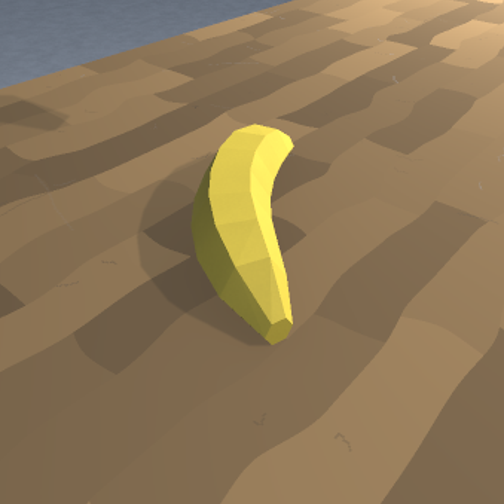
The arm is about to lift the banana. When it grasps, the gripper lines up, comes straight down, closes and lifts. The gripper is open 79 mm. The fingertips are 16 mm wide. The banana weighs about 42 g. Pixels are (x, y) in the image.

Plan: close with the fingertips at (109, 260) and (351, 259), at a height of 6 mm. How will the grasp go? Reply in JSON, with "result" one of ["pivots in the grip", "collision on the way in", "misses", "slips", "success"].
{"result": "success"}
